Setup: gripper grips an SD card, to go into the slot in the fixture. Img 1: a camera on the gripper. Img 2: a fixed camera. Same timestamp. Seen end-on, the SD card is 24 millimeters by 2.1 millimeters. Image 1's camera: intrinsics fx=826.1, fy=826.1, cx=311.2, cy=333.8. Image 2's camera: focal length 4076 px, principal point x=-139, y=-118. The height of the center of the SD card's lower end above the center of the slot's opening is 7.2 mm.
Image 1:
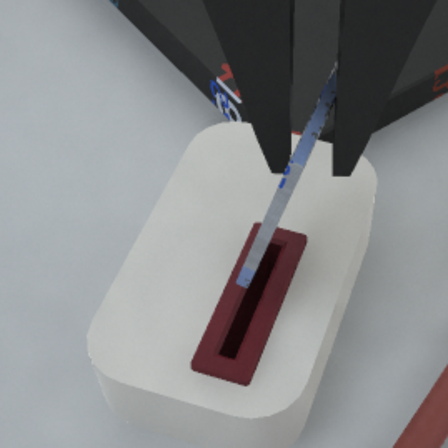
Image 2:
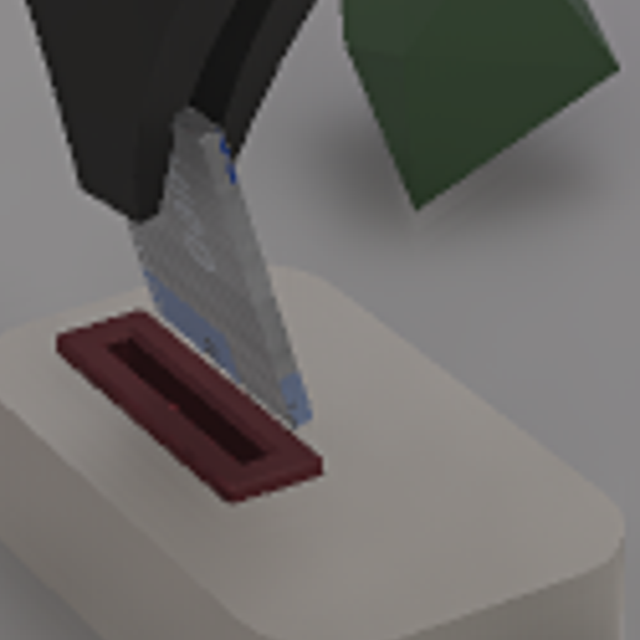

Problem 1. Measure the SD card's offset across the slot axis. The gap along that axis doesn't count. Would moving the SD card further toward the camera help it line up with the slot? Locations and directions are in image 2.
No
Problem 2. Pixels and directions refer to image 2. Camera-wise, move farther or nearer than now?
Farther
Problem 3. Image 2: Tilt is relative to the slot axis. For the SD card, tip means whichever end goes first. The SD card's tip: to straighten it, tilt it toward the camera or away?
Toward, by 8°.
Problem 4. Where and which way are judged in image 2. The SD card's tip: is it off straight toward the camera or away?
Away, by 8°.
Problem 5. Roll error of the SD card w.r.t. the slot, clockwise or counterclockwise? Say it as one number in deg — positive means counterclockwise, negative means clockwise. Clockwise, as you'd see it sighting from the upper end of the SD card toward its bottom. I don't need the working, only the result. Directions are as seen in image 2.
-1
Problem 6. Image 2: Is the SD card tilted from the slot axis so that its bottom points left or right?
Right
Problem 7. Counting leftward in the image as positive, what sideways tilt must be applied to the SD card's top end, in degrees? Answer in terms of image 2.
-14°
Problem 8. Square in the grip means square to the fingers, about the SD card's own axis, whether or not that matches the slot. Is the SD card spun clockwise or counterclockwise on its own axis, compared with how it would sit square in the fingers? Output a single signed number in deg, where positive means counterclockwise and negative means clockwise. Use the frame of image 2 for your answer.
-17
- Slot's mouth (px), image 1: x=251, y=295
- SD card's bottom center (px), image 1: x=266, y=231
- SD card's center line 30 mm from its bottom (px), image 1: x=321, y=112
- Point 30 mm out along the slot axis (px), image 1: x=246, y=170
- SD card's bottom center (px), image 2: x=233, y=365
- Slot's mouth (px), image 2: x=185, y=393
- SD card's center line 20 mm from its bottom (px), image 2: x=176, y=189
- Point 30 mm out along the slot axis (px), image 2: x=179, y=101
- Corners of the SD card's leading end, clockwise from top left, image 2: x=157, y=313, x=176, y=302, x=314, y=419, x=294, y=431
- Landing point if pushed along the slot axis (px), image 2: x=235, y=434
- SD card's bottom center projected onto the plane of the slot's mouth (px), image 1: x=267, y=258
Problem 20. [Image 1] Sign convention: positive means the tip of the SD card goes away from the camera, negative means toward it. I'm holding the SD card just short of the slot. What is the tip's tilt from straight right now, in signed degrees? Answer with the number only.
6
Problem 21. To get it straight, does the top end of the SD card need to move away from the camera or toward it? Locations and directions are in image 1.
Away
